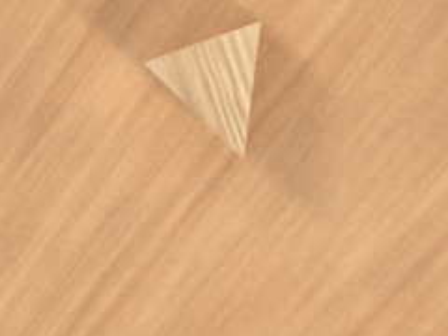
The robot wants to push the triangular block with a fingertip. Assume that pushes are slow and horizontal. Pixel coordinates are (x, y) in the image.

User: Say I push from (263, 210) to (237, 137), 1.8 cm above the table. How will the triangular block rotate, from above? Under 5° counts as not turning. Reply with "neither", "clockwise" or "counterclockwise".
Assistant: neither
